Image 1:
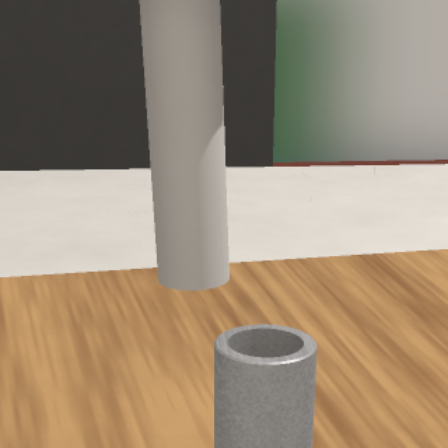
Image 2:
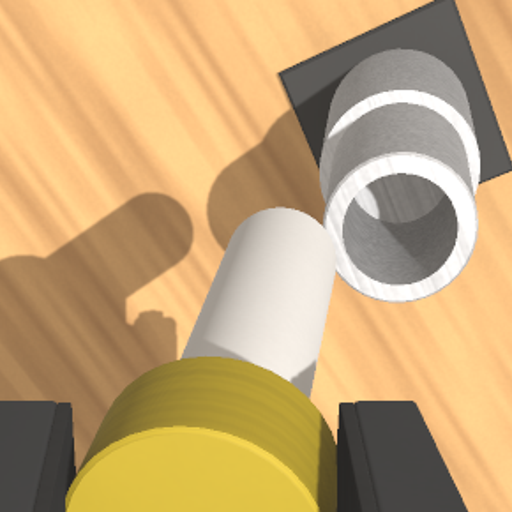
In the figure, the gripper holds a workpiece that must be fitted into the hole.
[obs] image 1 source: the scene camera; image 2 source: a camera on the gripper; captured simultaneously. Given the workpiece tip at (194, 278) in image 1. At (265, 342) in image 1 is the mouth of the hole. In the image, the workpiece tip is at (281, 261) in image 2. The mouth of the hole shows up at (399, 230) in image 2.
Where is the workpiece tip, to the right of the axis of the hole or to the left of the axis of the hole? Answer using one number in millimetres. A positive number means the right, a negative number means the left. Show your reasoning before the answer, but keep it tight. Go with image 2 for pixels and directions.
Tip at (281, 261), hole at (399, 230)
Gap along the axis ≈ 12.8 mm
Pushed straight in, it lands at (287, 233)
Its miss has a component of 111.3 px to the left
Scale that way ≈ 6.83 px/mm
Offset = 111.3 / 6.83 = 16.3 mm
Answer: -16.3
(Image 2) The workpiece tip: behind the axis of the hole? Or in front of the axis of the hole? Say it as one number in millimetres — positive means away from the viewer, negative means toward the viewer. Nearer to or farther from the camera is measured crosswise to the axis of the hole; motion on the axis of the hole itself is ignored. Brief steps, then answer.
Image 2: tip at (281, 261), hole at (399, 230)
Image 1: tip at (194, 278), hole at (265, 342)
Let g be the gap along the axis, d the offset away from image 2's camera, and s the offset to the right in image 2
s ≈ -16.3 mm
In image 2 it looks 3.5 mm out along the axis: 0.3 g + 0.94 d + 0.13 s = 3.5
In image 1 it looks 13.5 mm out along the axis: 0.92 g - 0.35 d - 0.14 s = 13.5
Solving: g = 12.9 mm, d = 1.9 mm
Answer: 1.9
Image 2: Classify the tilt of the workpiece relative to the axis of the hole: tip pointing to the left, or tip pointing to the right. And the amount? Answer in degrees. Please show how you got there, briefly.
Tip at (281, 261)
50 mm back along its center line: (230, 426)
If it were straight, that would be at (246, 418)
The difference has a component of 15.1 px to the left
At about 9.37 px/mm, that's 15.1 / 9.37 = 1.6 mm
Its tail end leans asin(1.6 / 50) = 2° that way, so its tip points to the right
Answer: Right, 2°
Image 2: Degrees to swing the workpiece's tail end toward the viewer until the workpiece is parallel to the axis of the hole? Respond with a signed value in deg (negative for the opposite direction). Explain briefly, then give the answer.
If it were straight, the workpiece would be seen about 19° from end-on
It's seen about 21° from end-on
Its tail end leans 21 - 19 = 2° away from the viewer, so its tip points toward the viewer
Answer: 2
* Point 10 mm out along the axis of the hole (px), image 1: (266, 299)
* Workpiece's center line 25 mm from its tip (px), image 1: (188, 162)
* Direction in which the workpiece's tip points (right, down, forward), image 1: [0.01, 0.89, 0.46]
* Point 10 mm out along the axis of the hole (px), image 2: (400, 252)
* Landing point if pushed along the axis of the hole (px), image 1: (194, 333)
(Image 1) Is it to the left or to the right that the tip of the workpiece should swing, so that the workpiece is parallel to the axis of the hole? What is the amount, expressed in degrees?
Left, 2°
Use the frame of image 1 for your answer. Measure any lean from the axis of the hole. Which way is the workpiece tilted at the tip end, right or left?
Right
